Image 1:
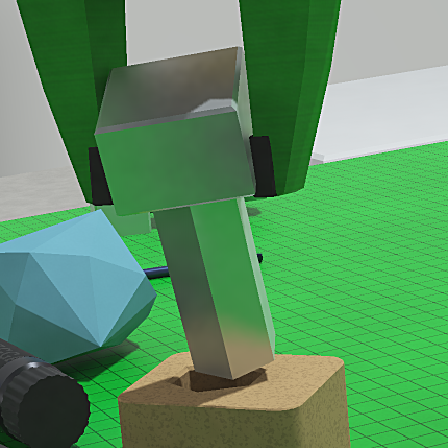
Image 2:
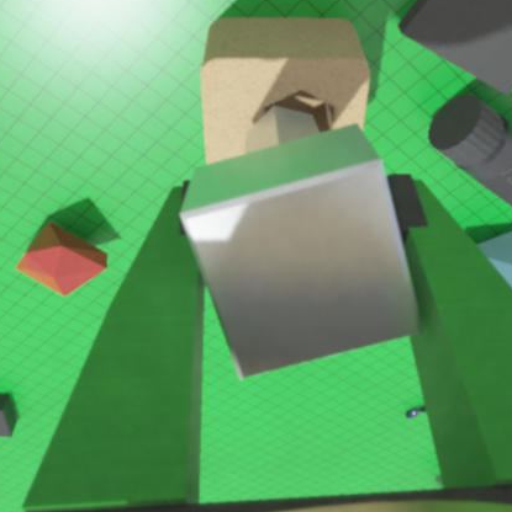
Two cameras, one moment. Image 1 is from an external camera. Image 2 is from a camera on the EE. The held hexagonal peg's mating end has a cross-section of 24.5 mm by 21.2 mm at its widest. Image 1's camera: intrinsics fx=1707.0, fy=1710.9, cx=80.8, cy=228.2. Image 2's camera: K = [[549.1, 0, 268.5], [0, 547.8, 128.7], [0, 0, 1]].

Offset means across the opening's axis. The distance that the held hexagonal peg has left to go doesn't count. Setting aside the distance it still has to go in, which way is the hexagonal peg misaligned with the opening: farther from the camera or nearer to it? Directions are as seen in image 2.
Farther

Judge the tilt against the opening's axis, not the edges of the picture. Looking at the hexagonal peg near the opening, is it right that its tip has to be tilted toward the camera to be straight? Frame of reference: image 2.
Yes

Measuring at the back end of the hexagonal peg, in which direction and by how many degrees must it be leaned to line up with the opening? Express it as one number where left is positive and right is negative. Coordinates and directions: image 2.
+2°

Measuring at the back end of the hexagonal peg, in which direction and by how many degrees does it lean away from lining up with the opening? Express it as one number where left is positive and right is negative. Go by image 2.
-2°

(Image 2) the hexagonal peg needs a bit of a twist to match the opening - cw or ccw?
cw

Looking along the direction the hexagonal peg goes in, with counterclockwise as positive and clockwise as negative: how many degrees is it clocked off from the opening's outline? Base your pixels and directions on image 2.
16°

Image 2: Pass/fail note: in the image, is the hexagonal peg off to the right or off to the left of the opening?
Off to the left
